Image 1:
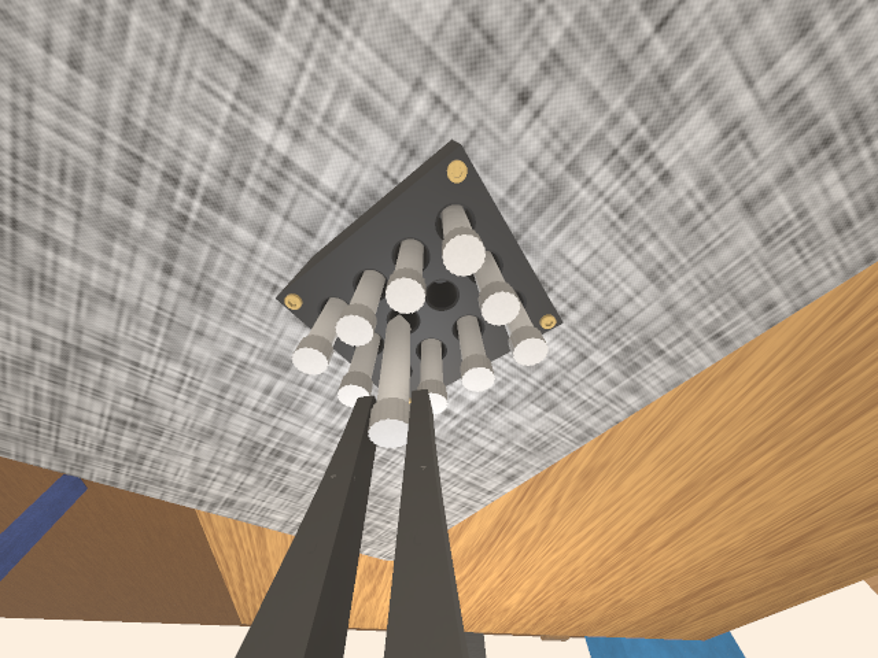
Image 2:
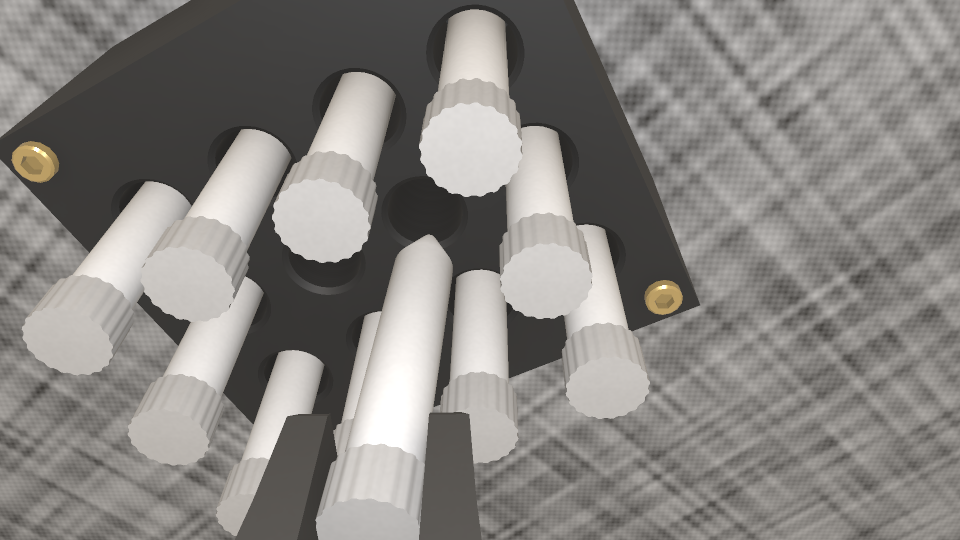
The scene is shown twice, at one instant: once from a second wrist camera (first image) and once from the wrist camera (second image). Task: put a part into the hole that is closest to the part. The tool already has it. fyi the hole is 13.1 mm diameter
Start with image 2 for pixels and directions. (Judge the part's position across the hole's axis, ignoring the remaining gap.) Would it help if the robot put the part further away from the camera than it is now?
No
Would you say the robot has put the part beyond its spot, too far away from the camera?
Yes
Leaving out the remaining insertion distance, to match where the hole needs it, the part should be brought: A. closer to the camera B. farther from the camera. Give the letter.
A
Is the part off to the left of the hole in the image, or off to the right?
It's off to the right.
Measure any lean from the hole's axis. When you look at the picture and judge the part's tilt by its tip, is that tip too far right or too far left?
The tip is too far right.
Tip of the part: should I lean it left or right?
Left.
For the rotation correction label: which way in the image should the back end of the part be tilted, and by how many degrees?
Right, 2°
